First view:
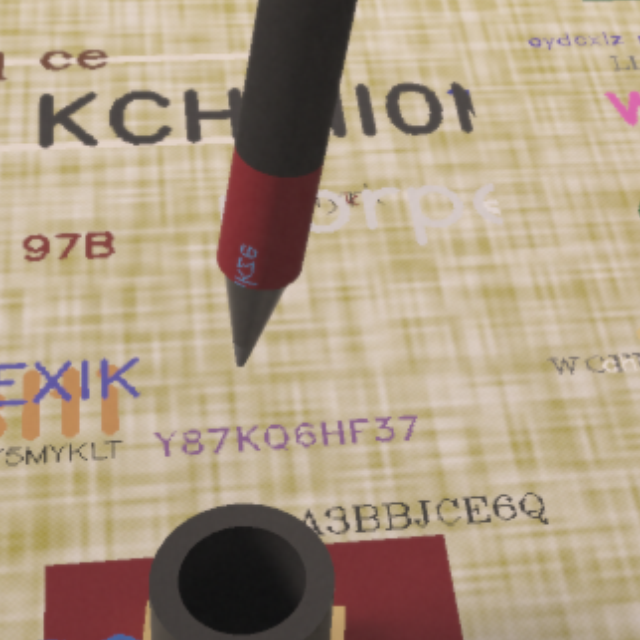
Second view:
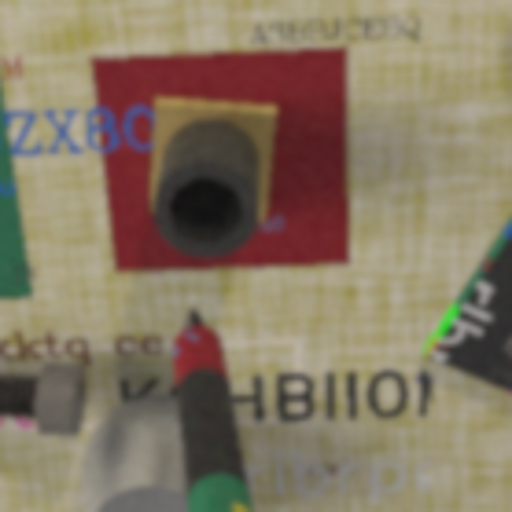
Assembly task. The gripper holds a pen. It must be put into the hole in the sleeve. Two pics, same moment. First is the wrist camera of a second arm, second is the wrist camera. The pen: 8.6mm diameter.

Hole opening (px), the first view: [242, 579]
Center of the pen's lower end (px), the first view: [240, 364]
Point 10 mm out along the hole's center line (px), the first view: [243, 529]
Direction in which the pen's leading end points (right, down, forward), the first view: [-0.21, 0.76, 0.62]
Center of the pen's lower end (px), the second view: [192, 308]
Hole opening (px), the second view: [206, 211]
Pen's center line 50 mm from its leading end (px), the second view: [214, 465]
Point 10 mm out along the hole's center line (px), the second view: [203, 232]
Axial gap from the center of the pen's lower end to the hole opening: 40 mm
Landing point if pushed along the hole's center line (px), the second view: [203, 213]
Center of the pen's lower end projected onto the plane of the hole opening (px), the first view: [237, 583]
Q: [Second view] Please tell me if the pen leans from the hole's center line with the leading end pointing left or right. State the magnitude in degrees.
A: Left, 7 degrees
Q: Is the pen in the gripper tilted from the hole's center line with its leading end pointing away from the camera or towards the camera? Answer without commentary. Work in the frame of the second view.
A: Away
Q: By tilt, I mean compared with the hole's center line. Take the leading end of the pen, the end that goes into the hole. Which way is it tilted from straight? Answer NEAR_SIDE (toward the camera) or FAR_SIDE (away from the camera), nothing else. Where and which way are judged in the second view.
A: FAR_SIDE
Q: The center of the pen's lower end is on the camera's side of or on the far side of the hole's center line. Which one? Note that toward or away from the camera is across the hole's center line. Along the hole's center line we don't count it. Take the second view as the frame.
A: Far side
